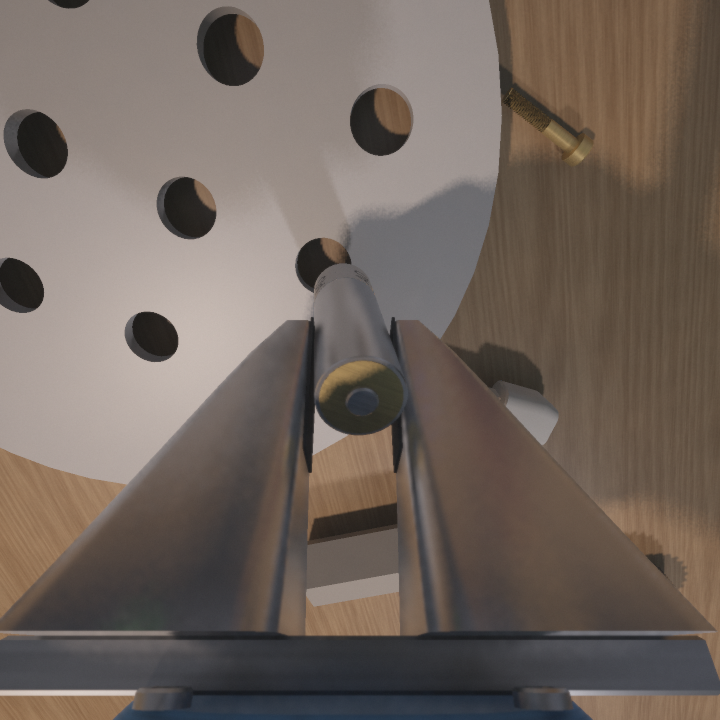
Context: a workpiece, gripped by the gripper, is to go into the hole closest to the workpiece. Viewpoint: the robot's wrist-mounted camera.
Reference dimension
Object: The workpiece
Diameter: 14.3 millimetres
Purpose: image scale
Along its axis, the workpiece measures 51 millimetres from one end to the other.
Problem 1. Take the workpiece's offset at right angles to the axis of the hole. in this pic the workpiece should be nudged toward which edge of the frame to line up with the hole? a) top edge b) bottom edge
a
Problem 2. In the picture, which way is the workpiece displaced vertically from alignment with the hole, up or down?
Down
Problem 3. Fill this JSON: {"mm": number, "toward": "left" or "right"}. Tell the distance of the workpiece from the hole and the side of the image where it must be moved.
{"mm": 5.4, "toward": "left"}
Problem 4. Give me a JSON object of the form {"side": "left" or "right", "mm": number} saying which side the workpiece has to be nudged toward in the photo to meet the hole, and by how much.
{"side": "left", "mm": 5.4}
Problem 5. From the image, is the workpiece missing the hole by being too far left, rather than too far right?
No
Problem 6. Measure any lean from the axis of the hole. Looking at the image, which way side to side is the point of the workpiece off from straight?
Left
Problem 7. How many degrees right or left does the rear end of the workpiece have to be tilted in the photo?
4° left.
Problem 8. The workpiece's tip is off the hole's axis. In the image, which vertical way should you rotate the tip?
Down
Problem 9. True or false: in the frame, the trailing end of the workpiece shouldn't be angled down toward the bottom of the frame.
True
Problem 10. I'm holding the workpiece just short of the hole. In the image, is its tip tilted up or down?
Up
